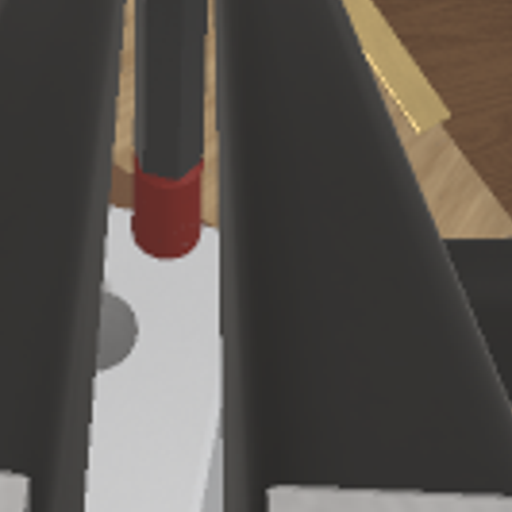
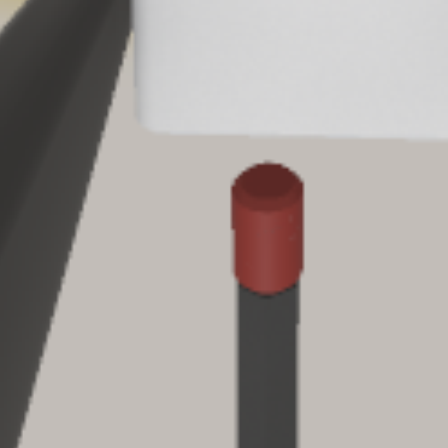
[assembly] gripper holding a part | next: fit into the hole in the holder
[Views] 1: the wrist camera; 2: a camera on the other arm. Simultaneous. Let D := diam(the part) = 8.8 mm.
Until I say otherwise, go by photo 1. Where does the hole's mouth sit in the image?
(93, 329)
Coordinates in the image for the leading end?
(166, 236)
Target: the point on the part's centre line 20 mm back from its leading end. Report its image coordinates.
(168, 105)
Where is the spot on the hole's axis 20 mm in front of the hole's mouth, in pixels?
(93, 203)
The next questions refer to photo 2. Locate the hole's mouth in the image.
(313, 58)
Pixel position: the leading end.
(267, 180)
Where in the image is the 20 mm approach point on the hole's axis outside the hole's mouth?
(312, 197)
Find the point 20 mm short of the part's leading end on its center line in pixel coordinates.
(268, 321)
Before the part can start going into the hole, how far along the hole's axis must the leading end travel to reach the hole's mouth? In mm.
12 mm
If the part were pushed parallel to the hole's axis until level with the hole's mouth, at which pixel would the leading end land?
(267, 93)
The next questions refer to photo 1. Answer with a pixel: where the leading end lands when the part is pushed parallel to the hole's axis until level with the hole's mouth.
(164, 307)
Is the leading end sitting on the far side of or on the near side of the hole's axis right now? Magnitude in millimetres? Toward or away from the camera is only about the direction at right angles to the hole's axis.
3 mm to the far side
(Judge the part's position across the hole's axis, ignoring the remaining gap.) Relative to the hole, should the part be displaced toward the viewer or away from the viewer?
Toward the viewer
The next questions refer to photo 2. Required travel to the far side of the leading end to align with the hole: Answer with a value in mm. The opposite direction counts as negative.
8
